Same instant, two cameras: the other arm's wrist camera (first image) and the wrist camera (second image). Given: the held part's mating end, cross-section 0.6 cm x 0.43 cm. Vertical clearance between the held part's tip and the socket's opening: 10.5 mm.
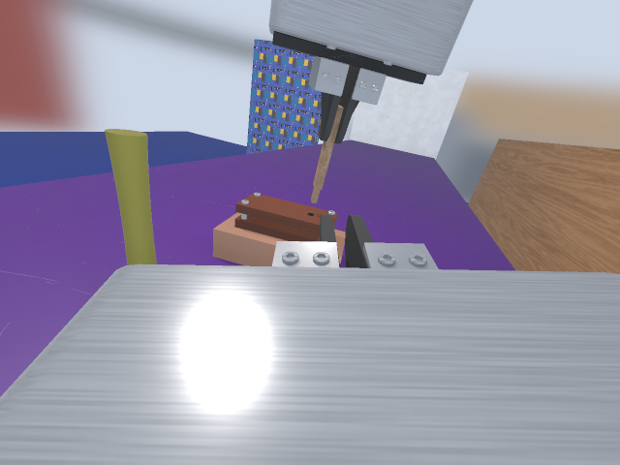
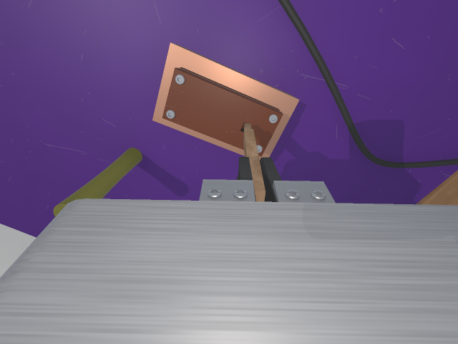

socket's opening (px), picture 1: [310, 214]
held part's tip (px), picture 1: [313, 201]
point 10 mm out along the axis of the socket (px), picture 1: [313, 203]
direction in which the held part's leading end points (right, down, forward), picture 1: [-0.22, 0.82, 0.53]
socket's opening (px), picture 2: [245, 127]
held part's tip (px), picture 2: [247, 127]
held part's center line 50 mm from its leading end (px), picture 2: [252, 167]
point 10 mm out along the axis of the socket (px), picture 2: [245, 131]
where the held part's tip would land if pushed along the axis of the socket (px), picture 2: [246, 123]
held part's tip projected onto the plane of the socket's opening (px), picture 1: [311, 213]
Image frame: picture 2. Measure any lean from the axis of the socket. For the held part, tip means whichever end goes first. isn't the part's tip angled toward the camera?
yes
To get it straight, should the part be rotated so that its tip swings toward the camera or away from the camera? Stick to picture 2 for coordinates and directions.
Away from the camera
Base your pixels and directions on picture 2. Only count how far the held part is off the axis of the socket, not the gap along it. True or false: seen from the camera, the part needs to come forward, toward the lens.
False
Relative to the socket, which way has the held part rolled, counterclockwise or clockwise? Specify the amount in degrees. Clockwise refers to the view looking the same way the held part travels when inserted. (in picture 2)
Can't tell exactly from this view: somewhere between 5.0 deg counterclockwise and 36.0 deg counterclockwise. A closer look or another angle would help.
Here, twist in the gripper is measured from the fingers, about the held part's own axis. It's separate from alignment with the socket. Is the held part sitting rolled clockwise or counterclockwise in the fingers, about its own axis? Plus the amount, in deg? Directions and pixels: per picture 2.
Unclear from this view: somewhere between 15.0 deg clockwise and 15.0 deg counterclockwise. I'd look again from closer, or from another side.
